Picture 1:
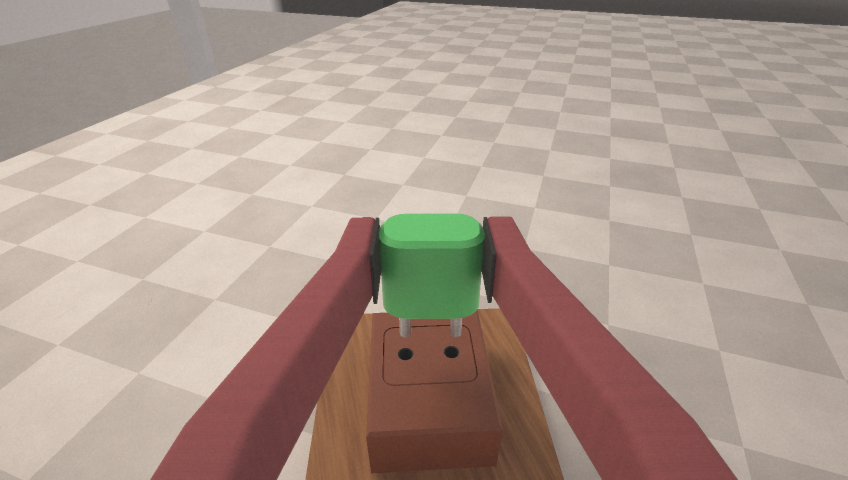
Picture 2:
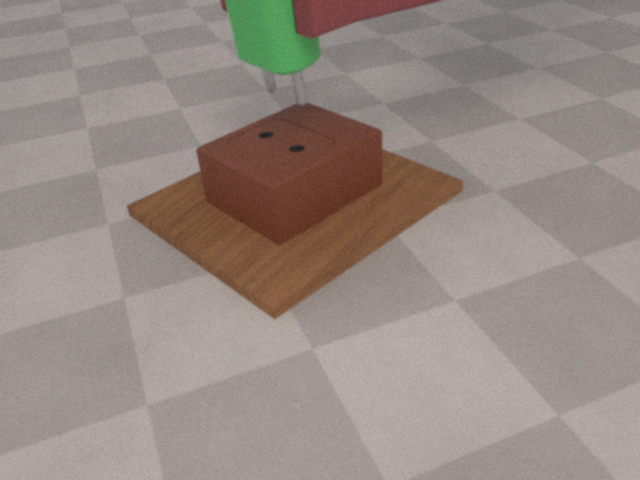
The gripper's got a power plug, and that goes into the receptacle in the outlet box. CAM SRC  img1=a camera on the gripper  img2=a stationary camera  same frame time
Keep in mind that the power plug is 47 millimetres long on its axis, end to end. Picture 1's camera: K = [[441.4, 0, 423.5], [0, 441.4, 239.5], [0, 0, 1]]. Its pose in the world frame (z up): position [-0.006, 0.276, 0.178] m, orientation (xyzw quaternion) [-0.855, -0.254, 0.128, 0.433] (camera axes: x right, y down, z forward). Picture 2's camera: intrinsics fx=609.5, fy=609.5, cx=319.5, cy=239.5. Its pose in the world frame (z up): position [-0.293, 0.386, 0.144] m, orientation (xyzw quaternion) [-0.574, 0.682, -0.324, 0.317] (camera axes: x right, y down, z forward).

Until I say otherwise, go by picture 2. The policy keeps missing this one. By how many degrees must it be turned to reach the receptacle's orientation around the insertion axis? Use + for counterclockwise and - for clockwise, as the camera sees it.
2.8°

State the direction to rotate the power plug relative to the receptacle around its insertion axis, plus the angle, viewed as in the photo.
counterclockwise, 2.8°

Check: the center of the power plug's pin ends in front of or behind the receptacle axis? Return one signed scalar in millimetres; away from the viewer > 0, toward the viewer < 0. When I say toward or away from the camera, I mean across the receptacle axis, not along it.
3.6

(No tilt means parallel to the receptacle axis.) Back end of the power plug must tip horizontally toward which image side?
Right

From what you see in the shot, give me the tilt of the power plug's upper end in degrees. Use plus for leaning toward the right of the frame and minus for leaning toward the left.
-4.6°

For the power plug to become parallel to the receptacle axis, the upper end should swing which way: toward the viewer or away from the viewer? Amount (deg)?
Away, 3.4°

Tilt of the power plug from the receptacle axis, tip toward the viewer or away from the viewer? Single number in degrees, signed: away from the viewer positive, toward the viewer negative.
3.4
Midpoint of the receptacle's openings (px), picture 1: (428, 353)
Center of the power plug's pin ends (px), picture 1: (430, 334)
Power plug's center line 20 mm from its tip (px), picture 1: (431, 292)
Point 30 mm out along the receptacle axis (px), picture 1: (429, 300)
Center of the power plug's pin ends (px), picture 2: (286, 96)
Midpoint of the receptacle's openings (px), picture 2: (281, 141)
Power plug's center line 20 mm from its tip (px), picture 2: (277, 47)
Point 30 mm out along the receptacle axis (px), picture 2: (273, 69)
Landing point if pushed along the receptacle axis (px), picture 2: (290, 136)
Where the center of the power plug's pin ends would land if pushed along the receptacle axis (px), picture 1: (430, 363)

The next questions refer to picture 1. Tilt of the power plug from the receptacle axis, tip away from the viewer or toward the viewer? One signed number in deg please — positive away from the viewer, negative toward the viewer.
-5.7

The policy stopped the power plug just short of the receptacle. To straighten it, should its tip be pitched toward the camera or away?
Its tip should be pitched away from the camera.
